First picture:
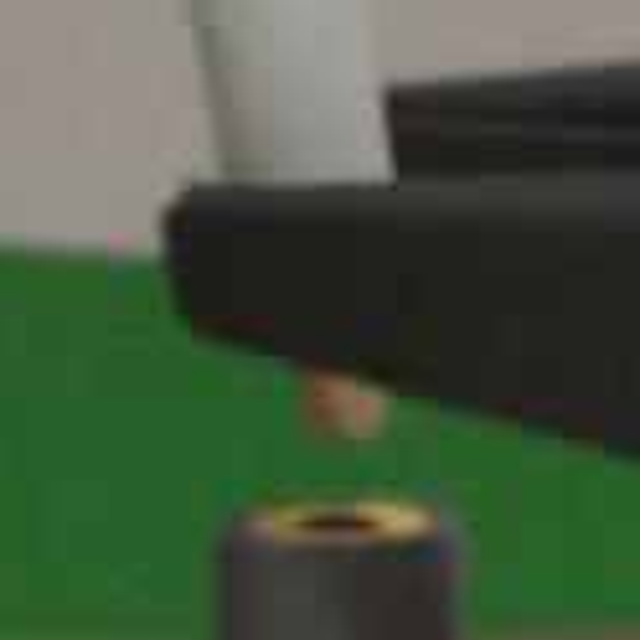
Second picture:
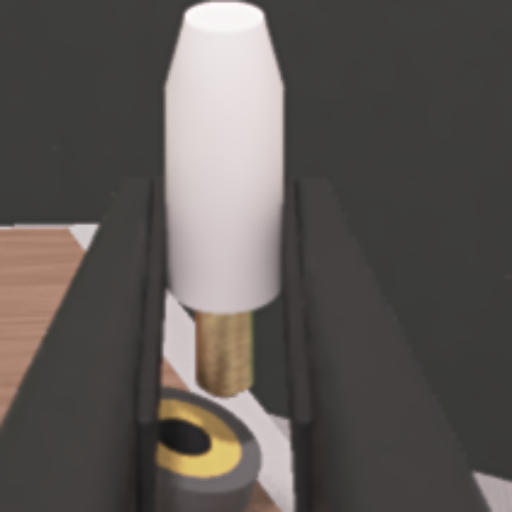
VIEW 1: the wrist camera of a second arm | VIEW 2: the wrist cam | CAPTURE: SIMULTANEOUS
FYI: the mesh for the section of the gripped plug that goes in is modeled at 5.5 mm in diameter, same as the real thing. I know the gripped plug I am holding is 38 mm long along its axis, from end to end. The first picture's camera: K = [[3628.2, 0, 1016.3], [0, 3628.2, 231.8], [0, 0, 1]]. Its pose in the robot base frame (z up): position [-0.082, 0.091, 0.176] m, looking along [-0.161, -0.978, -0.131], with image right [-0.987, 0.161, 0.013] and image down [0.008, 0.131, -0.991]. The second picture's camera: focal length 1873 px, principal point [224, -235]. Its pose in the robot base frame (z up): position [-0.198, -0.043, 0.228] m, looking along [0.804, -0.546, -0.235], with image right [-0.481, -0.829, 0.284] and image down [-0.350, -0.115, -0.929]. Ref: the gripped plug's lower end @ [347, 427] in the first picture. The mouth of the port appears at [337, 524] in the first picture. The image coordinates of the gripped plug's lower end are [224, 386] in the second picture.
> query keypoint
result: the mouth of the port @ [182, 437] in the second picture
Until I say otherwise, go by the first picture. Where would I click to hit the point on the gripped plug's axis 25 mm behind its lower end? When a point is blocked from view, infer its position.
[287, 70]
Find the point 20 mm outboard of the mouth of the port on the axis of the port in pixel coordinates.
[334, 218]
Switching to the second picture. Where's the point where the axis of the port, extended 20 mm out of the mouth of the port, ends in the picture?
[243, 254]
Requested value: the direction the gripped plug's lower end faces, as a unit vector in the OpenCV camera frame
[0.00, 0.97, 0.26]
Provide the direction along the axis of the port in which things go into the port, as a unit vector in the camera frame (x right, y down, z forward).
[-0.28, 0.93, 0.24]
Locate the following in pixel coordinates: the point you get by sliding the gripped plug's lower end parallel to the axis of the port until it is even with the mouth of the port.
[206, 439]
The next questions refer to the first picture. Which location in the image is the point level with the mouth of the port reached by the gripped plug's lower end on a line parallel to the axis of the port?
[348, 516]
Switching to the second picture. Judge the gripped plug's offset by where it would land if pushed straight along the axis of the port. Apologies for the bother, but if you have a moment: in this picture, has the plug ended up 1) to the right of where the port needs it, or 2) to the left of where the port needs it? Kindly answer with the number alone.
1
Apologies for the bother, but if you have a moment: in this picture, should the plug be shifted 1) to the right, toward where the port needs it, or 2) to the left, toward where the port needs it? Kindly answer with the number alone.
2
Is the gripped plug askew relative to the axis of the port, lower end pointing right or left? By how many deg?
right, 16°
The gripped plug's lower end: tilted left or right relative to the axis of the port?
right
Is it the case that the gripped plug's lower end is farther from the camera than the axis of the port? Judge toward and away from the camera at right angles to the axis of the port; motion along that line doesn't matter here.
yes
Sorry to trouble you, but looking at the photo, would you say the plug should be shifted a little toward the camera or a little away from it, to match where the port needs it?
toward
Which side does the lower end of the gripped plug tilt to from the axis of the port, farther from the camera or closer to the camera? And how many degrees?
farther, 4°
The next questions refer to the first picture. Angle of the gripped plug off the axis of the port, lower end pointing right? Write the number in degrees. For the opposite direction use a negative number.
8
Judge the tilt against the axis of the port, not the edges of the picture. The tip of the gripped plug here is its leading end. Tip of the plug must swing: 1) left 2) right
1
